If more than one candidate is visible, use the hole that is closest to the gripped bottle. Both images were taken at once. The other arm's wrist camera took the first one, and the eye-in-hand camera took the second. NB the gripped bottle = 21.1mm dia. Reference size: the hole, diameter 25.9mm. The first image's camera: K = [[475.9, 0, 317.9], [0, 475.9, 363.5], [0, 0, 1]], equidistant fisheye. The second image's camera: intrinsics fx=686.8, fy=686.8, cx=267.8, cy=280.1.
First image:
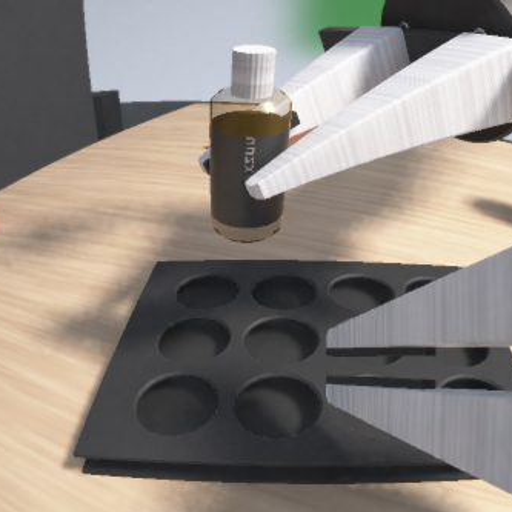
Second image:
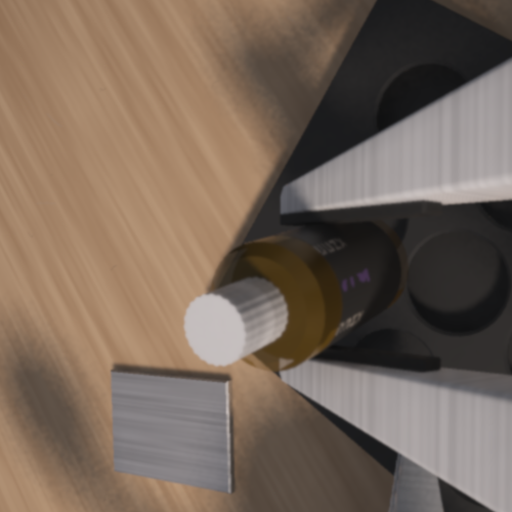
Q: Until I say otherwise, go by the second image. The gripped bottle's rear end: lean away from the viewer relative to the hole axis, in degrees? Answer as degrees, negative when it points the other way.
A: 2
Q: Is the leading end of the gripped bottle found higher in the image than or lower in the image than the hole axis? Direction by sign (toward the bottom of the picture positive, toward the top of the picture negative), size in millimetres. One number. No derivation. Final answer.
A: -7.3
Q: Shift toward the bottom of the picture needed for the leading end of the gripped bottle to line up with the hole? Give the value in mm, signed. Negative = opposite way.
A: 7.3
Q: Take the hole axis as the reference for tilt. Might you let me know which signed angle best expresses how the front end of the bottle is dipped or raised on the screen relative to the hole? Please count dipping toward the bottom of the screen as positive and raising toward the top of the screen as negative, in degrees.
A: -8°
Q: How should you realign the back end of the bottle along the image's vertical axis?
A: Tilt it up
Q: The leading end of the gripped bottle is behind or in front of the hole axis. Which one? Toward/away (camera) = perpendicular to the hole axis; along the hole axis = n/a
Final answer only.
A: behind
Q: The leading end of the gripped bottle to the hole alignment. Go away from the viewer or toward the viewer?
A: toward
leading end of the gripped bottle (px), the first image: (246, 226)
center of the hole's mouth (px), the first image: (280, 338)
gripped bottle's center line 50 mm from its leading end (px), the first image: (253, 62)
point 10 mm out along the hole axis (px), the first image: (280, 315)
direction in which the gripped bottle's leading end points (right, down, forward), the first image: [-0.11, 0.65, 0.75]
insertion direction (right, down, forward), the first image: [-0.04, 0.75, 0.67]
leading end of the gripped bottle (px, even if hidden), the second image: (362, 263)
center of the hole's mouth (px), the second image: (454, 282)
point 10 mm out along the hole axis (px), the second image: (443, 285)
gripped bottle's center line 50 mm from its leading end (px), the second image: (228, 323)
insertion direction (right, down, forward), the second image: [0.50, -0.05, 0.86]
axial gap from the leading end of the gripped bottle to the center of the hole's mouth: 42.1 mm
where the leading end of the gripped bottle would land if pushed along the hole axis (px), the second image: (425, 258)
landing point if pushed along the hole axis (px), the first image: (252, 336)
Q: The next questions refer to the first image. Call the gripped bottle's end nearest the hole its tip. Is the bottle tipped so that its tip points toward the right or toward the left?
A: Its tip points toward the left.
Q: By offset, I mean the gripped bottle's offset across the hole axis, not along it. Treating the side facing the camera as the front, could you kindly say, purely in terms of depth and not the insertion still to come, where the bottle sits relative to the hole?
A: Behind it
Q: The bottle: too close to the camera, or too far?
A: Too far
